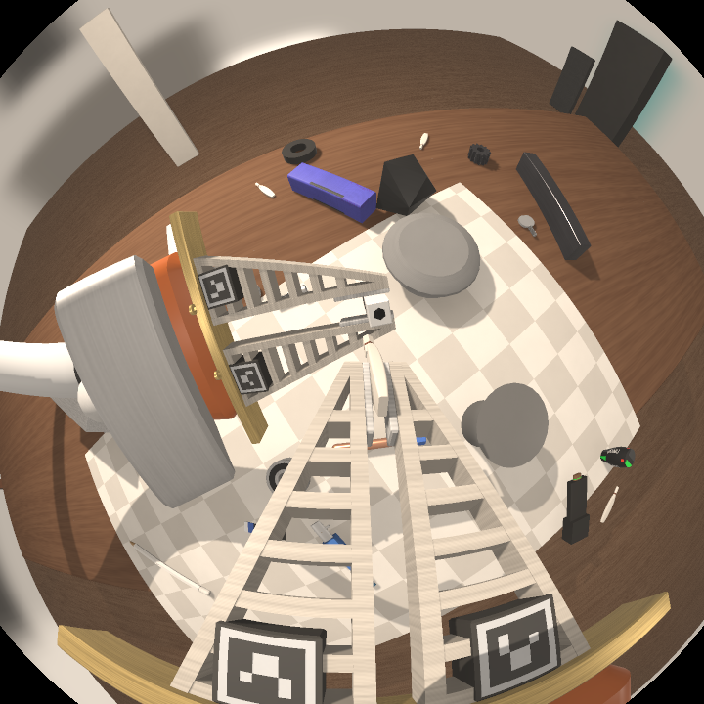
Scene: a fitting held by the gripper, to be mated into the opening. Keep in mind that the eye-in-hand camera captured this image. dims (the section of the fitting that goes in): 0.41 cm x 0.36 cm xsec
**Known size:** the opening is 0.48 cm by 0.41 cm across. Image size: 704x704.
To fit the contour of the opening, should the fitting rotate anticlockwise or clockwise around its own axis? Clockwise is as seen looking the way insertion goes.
Anticlockwise
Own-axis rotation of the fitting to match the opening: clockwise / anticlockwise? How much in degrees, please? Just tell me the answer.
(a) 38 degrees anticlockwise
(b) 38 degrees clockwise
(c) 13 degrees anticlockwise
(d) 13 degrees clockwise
c
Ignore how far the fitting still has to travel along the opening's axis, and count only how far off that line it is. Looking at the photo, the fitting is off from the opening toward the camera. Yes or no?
No
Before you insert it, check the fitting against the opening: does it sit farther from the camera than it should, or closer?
Farther
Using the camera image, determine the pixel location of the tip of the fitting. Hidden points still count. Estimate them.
(367, 339)
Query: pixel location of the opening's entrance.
(379, 313)
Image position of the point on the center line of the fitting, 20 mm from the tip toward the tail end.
(372, 360)
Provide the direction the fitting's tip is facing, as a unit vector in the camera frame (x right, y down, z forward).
[-0.03, -0.37, 0.93]
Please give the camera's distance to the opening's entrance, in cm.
10.1 cm
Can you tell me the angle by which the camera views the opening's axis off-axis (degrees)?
17
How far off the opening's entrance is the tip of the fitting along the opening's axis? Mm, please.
1 mm
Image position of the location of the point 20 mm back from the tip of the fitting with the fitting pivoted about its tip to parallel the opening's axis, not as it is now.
(372, 362)
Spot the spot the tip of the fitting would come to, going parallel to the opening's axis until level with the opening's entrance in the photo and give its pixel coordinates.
(367, 338)
